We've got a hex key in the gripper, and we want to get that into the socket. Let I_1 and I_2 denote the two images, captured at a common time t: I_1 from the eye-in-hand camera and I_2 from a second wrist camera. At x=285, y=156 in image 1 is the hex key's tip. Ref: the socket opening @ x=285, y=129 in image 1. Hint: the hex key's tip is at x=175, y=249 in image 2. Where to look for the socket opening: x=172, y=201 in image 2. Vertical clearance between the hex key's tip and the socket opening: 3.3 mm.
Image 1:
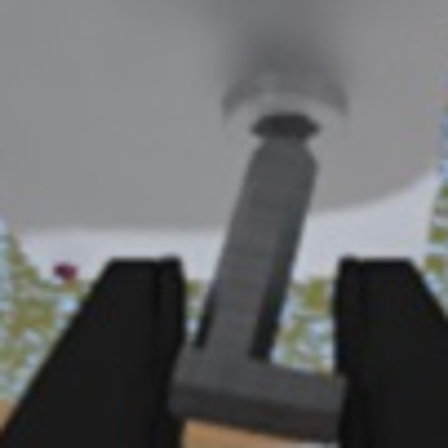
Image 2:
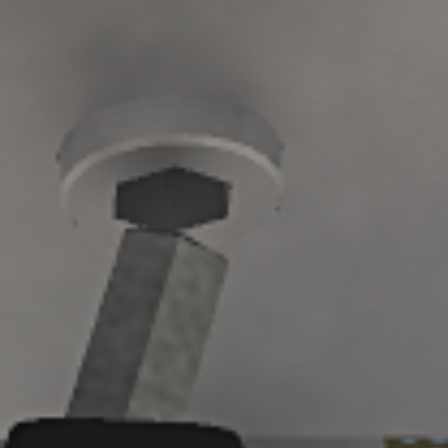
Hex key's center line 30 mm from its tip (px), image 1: x=221, y=386
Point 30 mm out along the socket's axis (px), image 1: x=286, y=395
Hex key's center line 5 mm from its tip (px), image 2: x=151, y=327
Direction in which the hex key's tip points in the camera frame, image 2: [0.31, -0.81, 0.50]
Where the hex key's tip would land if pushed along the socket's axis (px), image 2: x=172, y=201
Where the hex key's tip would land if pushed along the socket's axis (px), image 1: x=285, y=129

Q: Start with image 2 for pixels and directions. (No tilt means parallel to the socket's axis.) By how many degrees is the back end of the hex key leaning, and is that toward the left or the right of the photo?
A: 19.2°, toward the left.

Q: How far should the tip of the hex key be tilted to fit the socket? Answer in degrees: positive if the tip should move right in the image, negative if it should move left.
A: -19.2°

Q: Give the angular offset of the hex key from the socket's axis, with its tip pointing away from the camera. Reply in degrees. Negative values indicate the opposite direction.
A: -9.2

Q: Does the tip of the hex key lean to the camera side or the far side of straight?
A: It leans to the camera side, by 9.2°.

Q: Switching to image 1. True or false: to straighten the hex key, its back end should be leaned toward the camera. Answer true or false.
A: false

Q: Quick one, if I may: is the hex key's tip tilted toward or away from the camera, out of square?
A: Away
